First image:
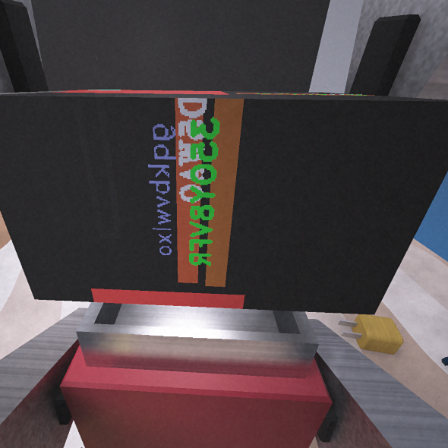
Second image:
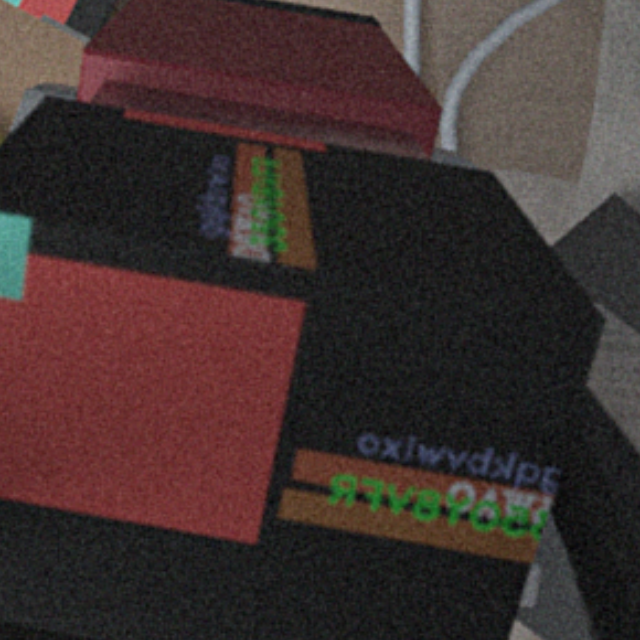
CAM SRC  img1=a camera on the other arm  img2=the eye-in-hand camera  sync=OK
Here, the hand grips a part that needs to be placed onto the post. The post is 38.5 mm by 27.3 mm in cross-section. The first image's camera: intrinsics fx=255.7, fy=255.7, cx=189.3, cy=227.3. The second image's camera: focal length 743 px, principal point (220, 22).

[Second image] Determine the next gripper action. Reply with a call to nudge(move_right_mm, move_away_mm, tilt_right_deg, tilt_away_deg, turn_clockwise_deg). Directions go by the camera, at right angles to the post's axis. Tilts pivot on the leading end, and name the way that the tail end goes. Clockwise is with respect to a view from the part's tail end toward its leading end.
nudge(-0.5, 0.3, 0, 0, 0)

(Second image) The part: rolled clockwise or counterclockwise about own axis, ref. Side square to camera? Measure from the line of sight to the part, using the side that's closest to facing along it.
clockwise

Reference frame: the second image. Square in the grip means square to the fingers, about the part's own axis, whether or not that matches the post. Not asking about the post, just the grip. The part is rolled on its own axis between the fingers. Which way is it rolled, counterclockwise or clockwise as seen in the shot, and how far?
Clockwise, 7°

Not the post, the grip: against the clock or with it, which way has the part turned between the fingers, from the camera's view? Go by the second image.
with
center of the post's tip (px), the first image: (197, 280)
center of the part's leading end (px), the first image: (201, 241)
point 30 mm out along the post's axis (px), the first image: (203, 122)
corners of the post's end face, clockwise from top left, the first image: (123, 240), (276, 246), (319, 343), (75, 331)
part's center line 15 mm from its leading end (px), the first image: (204, 161)
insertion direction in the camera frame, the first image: [-0.01, 0.87, 0.49]
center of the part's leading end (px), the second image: (240, 282)
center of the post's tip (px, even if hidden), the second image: (237, 241)
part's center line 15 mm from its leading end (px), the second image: (235, 380)
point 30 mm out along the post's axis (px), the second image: (227, 435)
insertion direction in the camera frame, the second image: [0.05, -0.20, 0.98]
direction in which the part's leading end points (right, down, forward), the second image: [0.05, -0.20, 0.98]
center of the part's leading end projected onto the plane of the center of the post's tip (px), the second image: (242, 239)
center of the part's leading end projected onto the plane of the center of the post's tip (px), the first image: (199, 278)
